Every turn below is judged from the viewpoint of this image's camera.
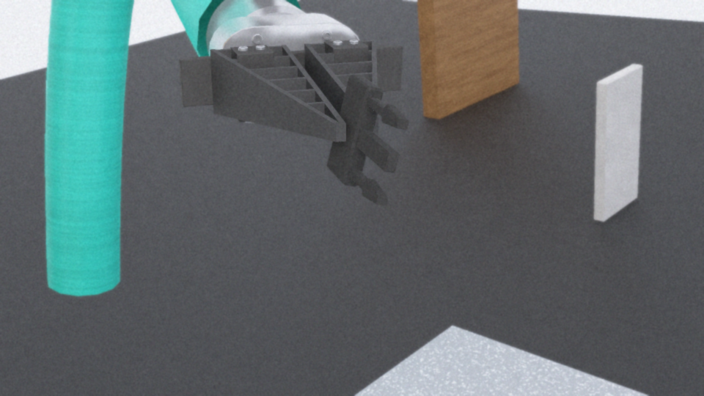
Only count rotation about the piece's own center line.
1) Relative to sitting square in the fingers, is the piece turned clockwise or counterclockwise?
Clockwise

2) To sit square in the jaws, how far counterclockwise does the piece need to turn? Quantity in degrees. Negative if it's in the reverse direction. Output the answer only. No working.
14.9
